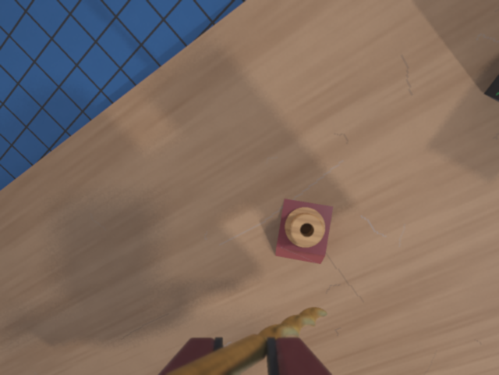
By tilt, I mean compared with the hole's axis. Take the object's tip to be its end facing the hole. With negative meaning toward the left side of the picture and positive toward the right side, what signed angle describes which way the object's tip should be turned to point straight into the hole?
-21°
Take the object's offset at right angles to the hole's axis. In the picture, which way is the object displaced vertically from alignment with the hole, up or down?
Down
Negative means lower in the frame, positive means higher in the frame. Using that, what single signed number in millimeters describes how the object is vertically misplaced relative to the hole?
-18.5 mm
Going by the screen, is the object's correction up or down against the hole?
The correction is up on the screen.
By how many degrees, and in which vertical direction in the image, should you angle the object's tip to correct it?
5° up
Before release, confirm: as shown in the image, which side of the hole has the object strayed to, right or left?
Right
